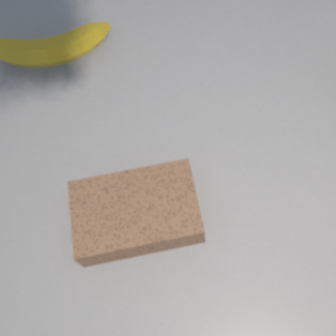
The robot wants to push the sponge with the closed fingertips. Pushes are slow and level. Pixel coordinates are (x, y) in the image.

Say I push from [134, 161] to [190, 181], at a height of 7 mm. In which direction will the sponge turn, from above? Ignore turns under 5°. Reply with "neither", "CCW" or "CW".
CW
